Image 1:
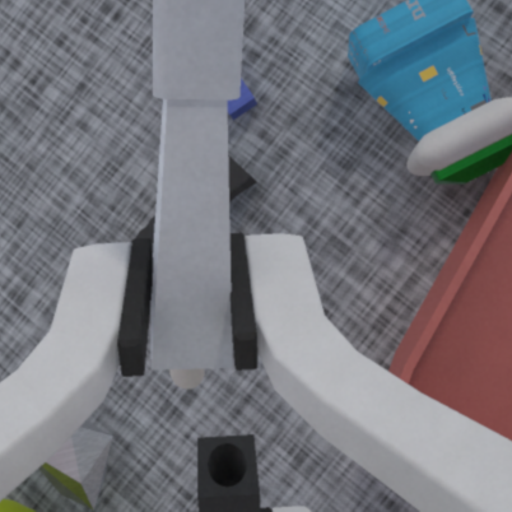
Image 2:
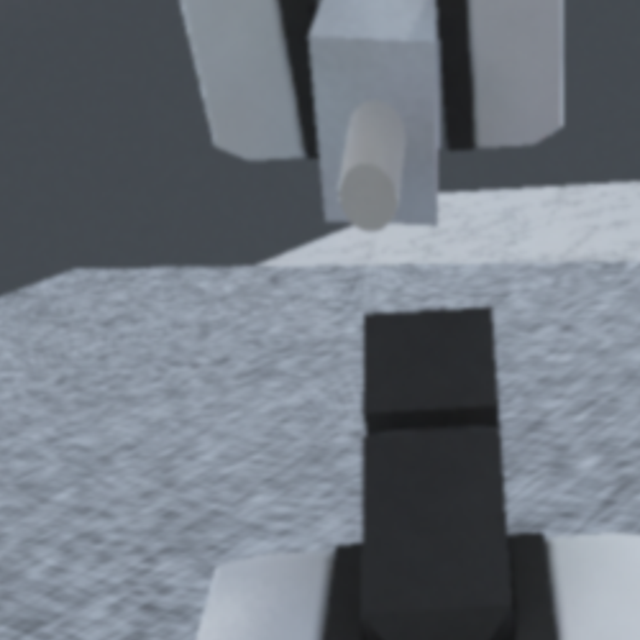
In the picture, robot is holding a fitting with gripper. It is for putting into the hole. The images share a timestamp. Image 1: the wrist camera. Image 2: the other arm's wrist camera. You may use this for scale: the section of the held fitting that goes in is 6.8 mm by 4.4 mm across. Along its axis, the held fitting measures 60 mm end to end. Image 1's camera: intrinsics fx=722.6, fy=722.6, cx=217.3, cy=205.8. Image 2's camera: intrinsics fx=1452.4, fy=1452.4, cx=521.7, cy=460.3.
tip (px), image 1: [187, 372]
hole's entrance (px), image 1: [227, 464]
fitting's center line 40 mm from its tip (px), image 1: [194, 57]
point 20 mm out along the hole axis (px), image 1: [220, 346]
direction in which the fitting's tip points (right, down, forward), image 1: [-0.04, 0.91, 0.42]
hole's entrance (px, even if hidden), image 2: [433, 365]
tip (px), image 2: [368, 198]
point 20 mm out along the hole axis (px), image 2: [427, 164]
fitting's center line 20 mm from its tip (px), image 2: [391, 38]
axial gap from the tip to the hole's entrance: 16.4 mm
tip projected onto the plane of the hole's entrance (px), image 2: [367, 367]
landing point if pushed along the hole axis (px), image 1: [195, 467]
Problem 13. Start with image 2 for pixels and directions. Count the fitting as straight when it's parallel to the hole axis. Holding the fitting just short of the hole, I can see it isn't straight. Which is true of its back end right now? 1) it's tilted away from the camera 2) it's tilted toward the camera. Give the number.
1
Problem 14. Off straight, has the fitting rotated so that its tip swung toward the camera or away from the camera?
Toward the camera
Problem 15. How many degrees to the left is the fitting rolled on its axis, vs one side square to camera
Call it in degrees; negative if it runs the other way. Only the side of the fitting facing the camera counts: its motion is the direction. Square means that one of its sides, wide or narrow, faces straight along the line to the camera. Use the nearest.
9
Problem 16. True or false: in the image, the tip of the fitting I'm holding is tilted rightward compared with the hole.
False
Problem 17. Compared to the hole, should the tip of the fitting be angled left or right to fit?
Right.
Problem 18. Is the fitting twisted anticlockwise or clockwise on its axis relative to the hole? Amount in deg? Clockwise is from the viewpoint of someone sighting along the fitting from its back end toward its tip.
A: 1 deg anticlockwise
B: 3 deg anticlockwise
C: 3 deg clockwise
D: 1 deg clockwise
B
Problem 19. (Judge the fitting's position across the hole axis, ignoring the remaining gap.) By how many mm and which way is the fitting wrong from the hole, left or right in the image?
4.4 mm left
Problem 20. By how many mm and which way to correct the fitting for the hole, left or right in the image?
4.4 mm right
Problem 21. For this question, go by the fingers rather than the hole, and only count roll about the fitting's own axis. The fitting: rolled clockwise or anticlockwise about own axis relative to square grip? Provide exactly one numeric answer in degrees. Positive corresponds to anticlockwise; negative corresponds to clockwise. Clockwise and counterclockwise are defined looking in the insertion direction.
3
